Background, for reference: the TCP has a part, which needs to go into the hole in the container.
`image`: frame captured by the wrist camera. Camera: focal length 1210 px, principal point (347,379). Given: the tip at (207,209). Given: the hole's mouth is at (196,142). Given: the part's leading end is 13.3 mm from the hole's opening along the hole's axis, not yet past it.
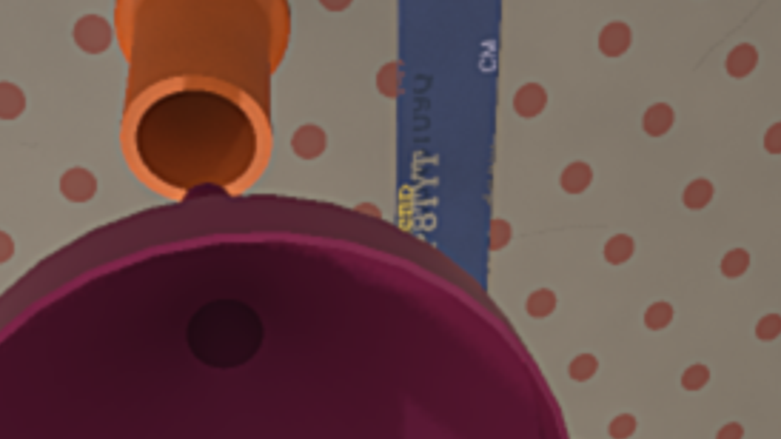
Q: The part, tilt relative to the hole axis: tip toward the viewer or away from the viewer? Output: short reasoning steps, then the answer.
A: If it were straight, the part would be seen about 37° from end-on
It's seen about 19° from end-on
Its back end leans 37 - 19 = 18° toward the viewer, so its tip points away from the viewer
So: Away

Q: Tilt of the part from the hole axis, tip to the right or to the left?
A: Left

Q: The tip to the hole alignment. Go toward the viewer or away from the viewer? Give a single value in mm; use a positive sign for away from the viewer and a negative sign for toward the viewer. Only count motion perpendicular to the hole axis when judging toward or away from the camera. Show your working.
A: Tip at (207,209), hole at (196,142)
Gap along the axis ≈ 13.3 mm
Pushed straight in, it lands at (209,163)
Its miss has a component of 20.2 px away from the viewer
Scale that way ≈ 4.84 px/mm
Offset = 20.2 / 4.84 = 4.2 mm
So: -4.2

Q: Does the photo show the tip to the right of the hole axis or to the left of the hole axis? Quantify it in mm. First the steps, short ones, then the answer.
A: Tip at (207,209), hole at (196,142)
Gap along the axis ≈ 13.3 mm
Pushed straight in, it lands at (209,163)
Its miss has a component of 14.2 px to the right
Scale that way ≈ 5.83 px/mm
Offset = 14.2 / 5.83 = 2.4 mm
So: 2.4 mm right
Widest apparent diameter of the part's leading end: 56 px
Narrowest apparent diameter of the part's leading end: 53 px
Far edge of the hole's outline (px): (194,191)
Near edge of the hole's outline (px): (198,89)
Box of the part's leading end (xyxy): [179, 182, 235, 236]
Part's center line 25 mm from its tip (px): (215,265)
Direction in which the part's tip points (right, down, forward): [-0.15, -0.45, 0.88]
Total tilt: 18°
